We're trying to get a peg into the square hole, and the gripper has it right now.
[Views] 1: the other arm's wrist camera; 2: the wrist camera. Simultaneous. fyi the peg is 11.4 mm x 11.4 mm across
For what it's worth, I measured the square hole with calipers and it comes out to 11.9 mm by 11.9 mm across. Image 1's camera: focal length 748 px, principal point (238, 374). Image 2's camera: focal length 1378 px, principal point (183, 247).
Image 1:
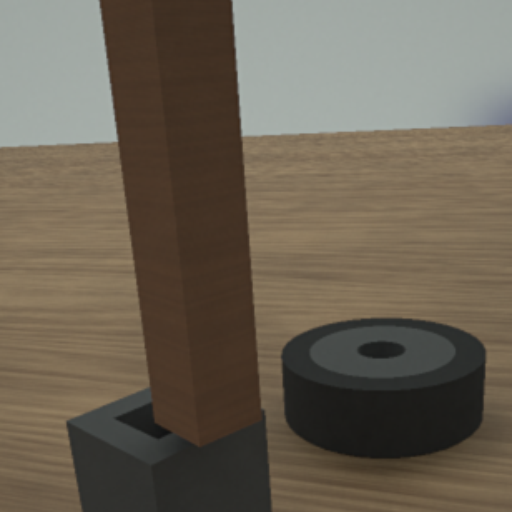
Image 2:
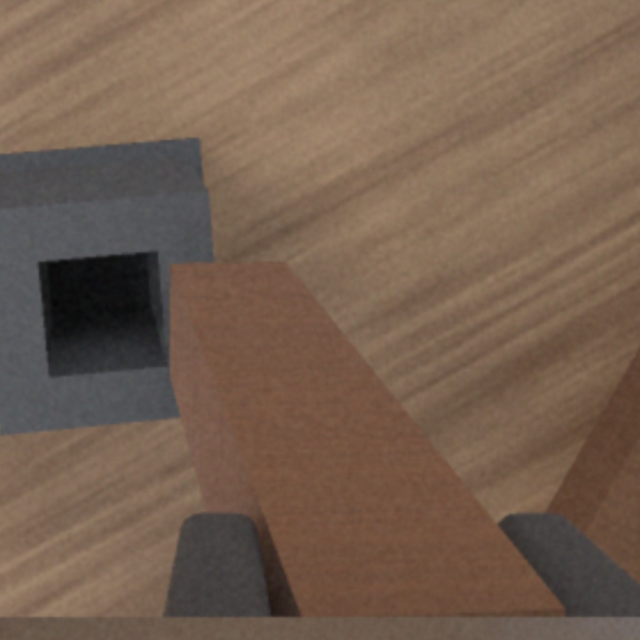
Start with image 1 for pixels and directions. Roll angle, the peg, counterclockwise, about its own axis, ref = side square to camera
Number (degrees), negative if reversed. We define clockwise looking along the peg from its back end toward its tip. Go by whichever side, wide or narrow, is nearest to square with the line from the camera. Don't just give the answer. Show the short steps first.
Across its tip, its midline runs from (176, 434) to (237, 408)
Square to the camera, that would run from (169, 425) to (246, 417)
So it's rolled about 34° counterclockwise
=> 34
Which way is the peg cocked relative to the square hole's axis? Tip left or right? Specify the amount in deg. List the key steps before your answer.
Tip at (208, 421)
50 mm back along its center line: (170, 52)
If it were straight, that would be at (170, 52)
The difference has a component of 0.0 px right
At about 8.19 px/mm, that's 0.0 / 8.19 = 0.0 mm
Its back end leans asin(0.0 / 50) = 0° that way
=> 0°
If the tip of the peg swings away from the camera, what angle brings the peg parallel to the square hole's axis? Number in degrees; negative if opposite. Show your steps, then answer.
If it were straight, the peg would be seen about 64° from end-on
It's seen about 64° from end-on
Its back end leans 64 - 64 = 0°
=> 0
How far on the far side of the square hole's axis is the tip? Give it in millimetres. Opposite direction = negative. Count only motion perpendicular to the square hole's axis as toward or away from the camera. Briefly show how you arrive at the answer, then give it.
Image 1: tip at (208, 421), square hole at (164, 415)
Image 2: tip at (227, 319), square hole at (103, 314)
Let g be the gap along the axis, d the offset away from image 1's camera, and s the offset to the right in image 1
s ≈ 6.5 mm
In image 1 it looks -1.7 mm out along the axis: 0.91 g + 0.42 d - 0.01 s = -1.7
In image 2 it looks 12.1 mm across the axis (right is positive): -0.79 d + 0.61 s = 12.1
Solving: g = 3.0 mm, d = -10.3 mm
=> -10.3
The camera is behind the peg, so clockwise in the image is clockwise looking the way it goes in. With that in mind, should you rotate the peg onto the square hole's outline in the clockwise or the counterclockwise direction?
Rotate it in the counterclockwise direction.
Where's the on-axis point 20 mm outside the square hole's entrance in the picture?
(149, 295)
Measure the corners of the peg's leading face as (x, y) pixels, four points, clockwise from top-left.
(154, 422), (215, 398), (262, 419), (199, 447)
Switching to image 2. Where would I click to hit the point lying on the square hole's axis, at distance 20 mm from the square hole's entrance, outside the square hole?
(109, 368)
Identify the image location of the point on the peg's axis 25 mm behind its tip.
(262, 391)
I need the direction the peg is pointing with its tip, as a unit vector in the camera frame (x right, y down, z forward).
[-0.08, -0.18, 0.98]
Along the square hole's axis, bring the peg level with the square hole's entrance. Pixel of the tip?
(224, 312)
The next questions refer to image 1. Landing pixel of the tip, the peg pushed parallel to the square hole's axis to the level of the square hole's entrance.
(209, 439)
